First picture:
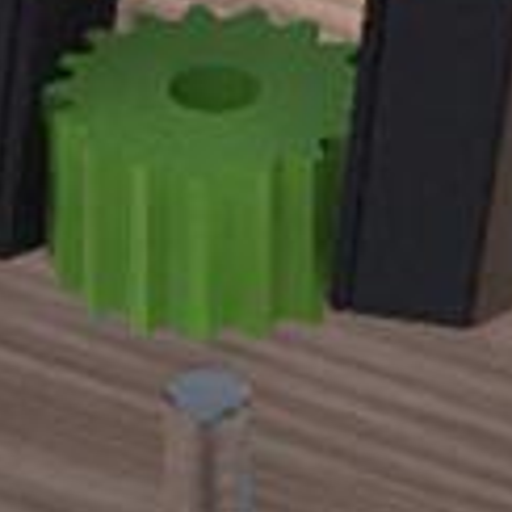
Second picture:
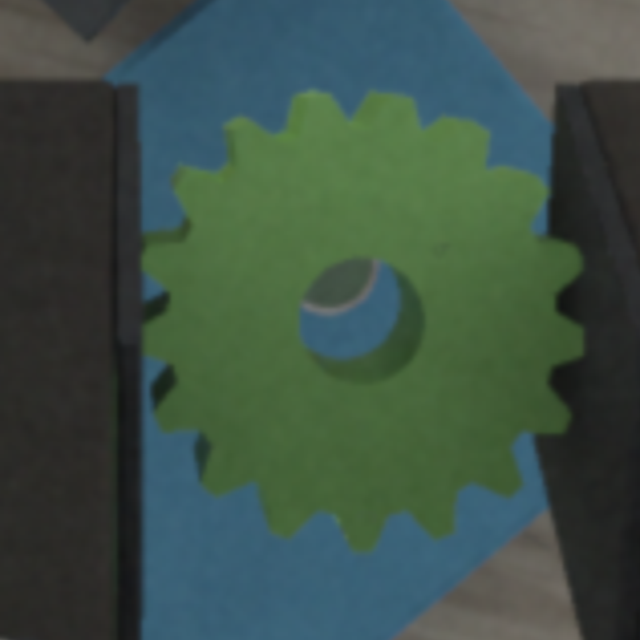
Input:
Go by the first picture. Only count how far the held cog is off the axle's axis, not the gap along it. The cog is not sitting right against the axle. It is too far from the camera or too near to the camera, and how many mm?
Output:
Too far from the camera, by 1 mm.
